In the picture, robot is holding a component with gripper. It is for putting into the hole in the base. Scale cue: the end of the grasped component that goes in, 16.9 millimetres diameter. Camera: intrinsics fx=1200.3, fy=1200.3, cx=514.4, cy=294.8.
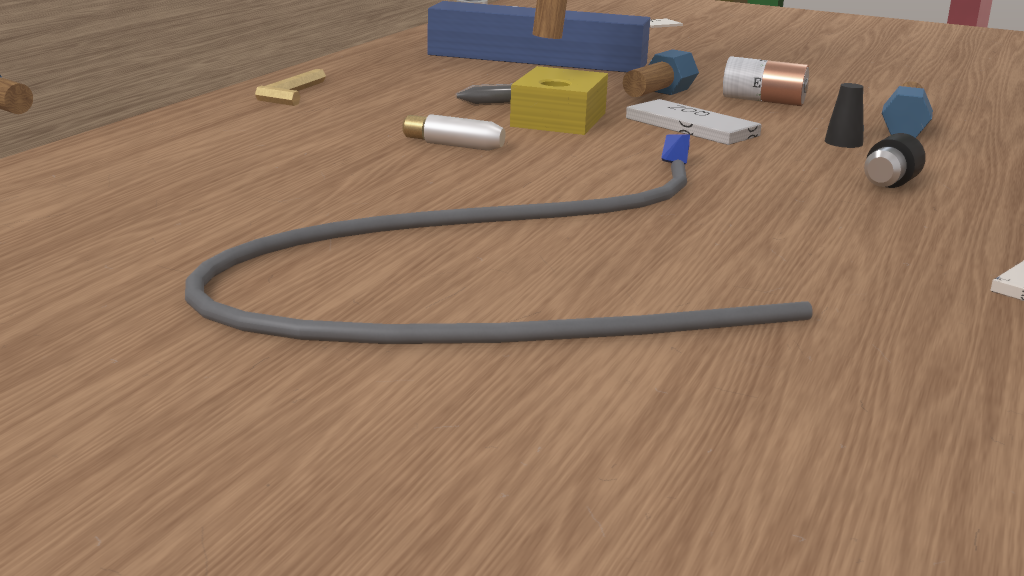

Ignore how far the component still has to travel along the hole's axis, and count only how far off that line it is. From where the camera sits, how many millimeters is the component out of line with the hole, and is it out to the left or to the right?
6 mm, to the left

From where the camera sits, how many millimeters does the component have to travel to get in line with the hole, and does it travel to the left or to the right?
6 mm, to the right

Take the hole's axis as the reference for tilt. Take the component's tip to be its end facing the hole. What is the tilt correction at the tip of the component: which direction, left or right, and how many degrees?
Right, 5°

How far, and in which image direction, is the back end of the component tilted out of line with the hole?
5° to the right
